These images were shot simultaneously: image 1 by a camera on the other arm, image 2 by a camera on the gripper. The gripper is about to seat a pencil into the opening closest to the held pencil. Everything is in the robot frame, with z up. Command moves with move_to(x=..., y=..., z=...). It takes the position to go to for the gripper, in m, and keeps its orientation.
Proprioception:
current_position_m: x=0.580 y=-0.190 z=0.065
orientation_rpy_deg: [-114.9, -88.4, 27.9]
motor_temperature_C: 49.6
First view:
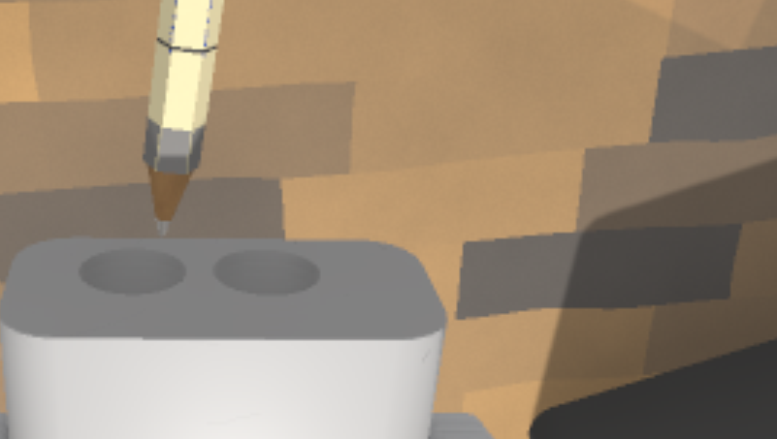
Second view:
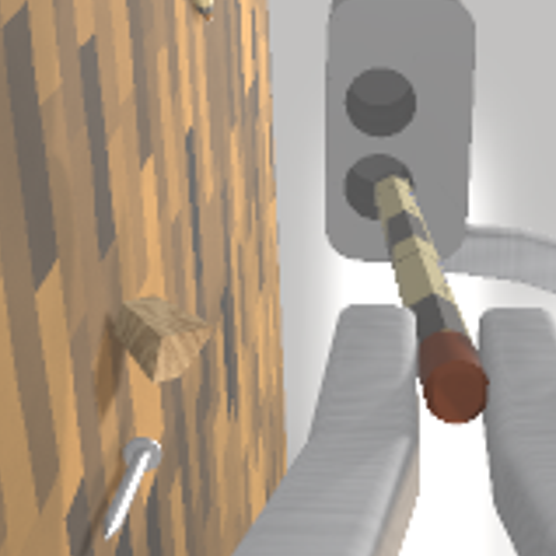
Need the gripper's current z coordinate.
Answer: 0.065
